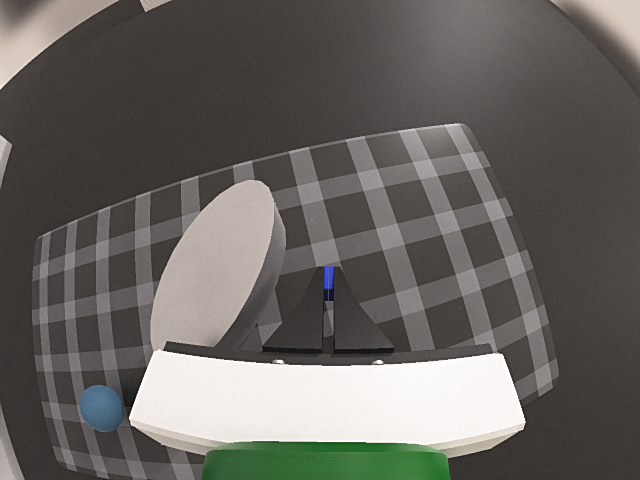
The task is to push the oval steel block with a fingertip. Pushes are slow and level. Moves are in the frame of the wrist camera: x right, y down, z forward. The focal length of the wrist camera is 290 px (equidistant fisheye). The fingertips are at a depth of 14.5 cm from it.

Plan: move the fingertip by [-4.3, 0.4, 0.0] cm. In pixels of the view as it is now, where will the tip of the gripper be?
[244, 278]

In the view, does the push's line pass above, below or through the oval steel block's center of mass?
Through it

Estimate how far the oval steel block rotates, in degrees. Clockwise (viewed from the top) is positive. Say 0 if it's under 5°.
0
